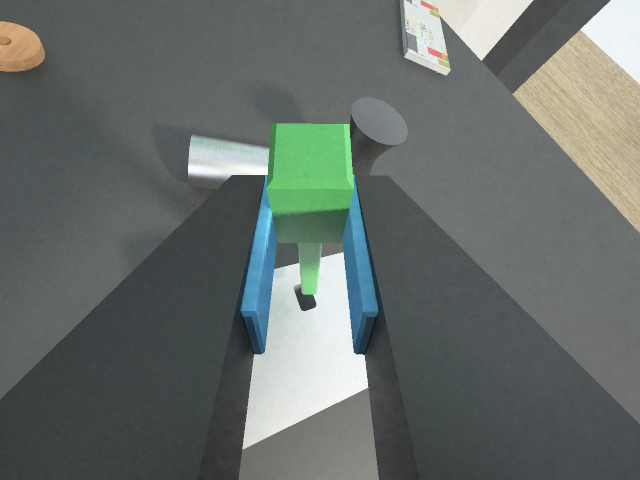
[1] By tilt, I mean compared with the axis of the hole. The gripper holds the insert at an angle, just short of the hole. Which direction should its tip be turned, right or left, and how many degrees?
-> Left, 18 degrees
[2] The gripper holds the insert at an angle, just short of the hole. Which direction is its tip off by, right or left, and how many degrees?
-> Right, 18 degrees
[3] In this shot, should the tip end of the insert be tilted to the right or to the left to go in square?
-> It should be tilted to the left.
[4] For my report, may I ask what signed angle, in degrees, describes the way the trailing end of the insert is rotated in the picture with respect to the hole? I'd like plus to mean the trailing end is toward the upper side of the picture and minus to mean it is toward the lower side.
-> -2°
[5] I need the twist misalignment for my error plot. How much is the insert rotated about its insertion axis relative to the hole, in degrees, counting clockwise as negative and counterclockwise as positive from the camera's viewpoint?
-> -21°
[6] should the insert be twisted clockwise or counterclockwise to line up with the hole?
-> counterclockwise
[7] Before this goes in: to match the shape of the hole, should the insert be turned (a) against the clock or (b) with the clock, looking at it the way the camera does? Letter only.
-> a
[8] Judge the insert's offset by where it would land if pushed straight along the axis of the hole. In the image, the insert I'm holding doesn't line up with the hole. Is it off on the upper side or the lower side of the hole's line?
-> upper
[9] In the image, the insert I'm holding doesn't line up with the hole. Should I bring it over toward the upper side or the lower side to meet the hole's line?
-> lower
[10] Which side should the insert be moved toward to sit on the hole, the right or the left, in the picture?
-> right
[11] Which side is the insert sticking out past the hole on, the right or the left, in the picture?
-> left
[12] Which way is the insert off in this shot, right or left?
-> It's off to the left.
